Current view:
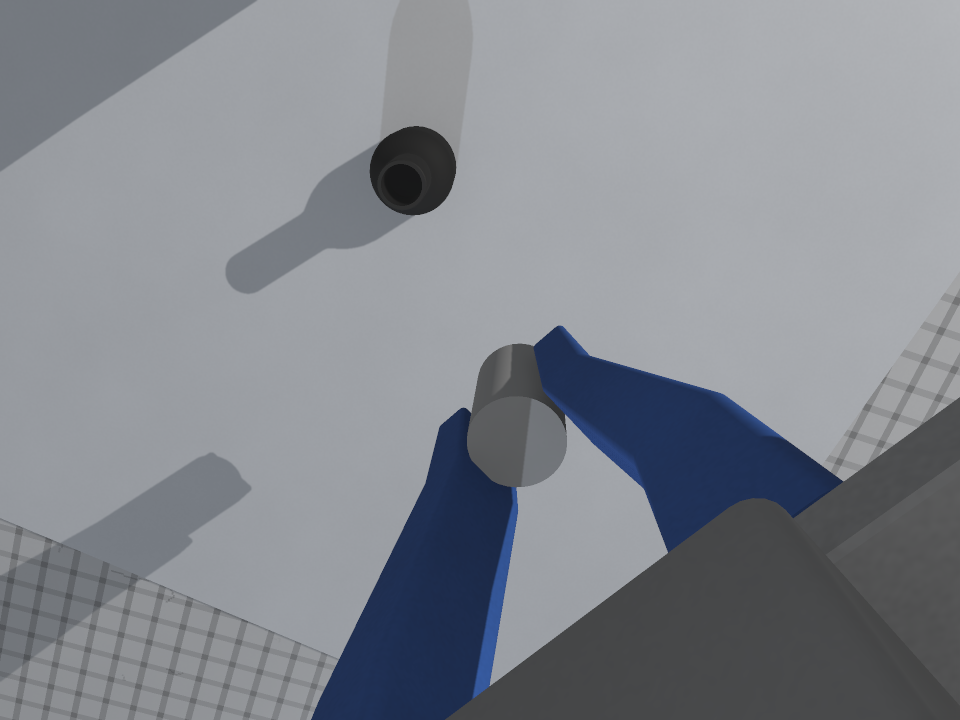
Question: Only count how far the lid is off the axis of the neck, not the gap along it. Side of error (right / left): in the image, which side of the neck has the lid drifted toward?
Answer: Right

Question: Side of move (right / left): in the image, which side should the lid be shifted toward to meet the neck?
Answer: Left

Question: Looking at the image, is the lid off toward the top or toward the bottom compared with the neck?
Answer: It's off toward the bottom of the image.

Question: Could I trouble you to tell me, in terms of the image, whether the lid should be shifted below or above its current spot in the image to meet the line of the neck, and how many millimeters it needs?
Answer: Above, 34 mm

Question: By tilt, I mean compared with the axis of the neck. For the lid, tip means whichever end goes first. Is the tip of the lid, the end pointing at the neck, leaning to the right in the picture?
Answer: Yes
